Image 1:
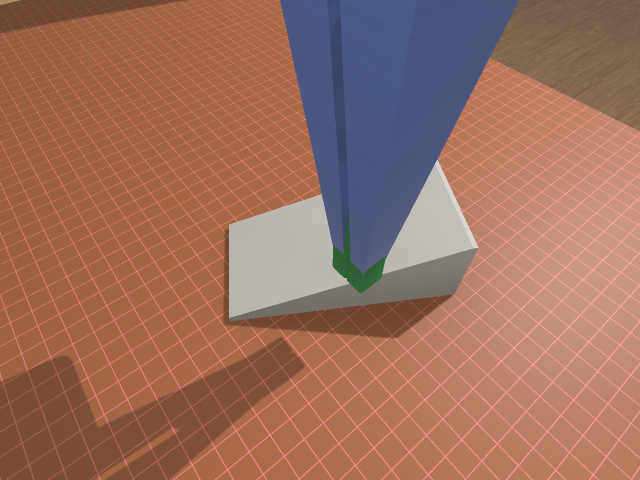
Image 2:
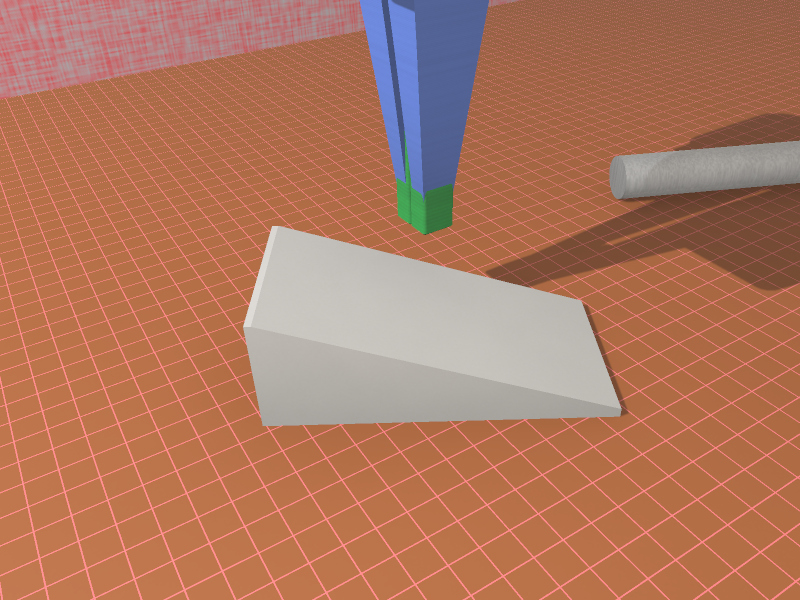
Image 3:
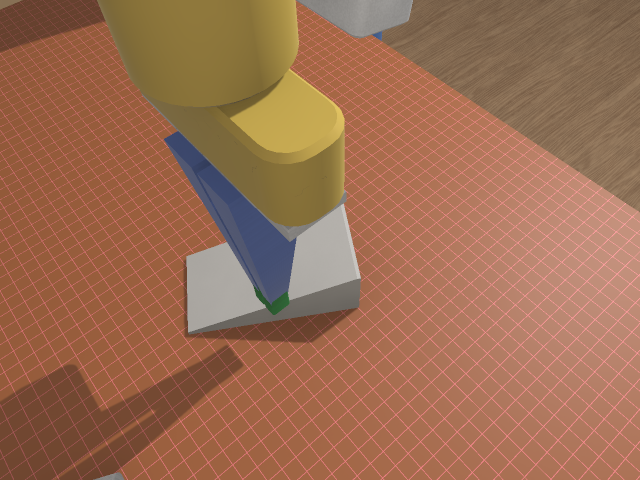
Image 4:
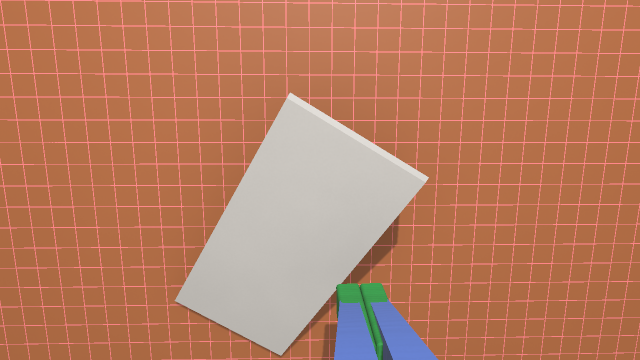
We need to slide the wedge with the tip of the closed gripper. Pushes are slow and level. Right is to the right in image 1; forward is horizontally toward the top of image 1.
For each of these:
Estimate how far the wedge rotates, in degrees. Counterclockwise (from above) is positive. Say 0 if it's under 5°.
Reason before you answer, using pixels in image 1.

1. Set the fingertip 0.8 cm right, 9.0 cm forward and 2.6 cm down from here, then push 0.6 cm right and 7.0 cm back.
Center of mass: (366, 240)
Path: (358, 163) to (380, 265)
Looking along the push, its line passes 0.5 cm left of the center of mass.
Pushing on the left turns it clockwise.
Answer: -26
